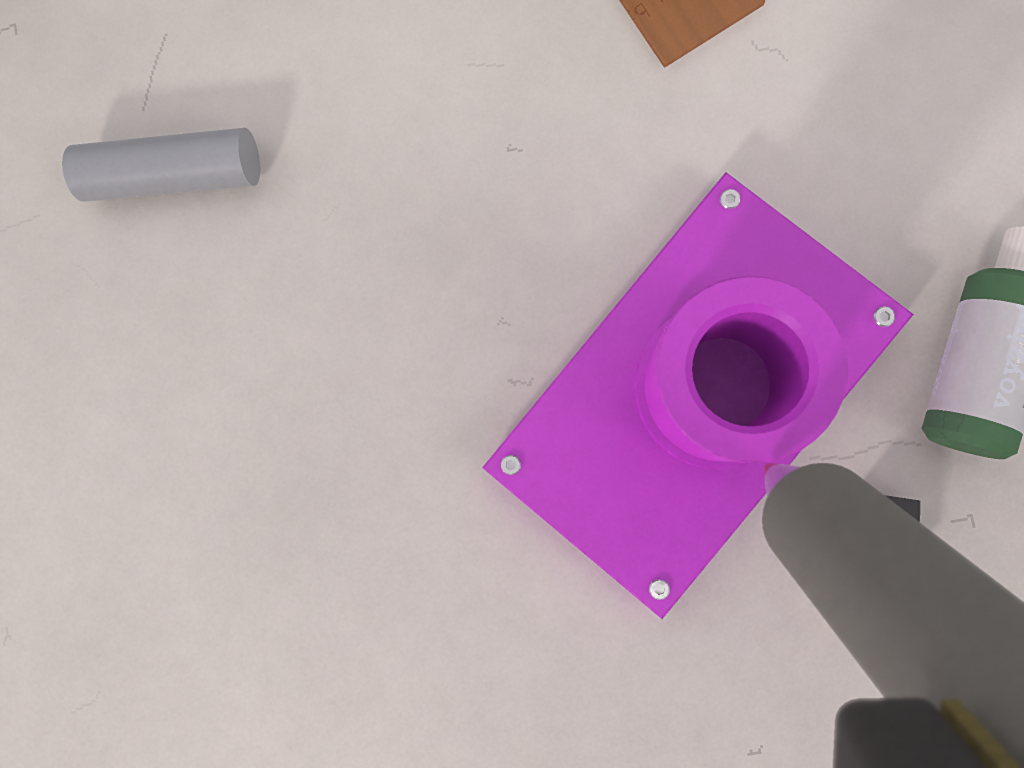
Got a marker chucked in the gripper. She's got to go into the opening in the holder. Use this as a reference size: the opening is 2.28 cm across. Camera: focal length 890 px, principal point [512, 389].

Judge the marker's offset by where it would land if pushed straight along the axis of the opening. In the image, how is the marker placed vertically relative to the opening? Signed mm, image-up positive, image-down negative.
-19.3 mm

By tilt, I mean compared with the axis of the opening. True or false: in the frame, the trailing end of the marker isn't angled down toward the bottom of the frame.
False

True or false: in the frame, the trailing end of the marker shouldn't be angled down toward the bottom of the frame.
True

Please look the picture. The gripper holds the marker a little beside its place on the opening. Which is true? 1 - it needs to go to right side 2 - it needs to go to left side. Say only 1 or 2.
2

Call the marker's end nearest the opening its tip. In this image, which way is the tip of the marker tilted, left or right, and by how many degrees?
Left, 5 degrees

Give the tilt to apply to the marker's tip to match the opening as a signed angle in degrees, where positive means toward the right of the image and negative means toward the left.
+5°
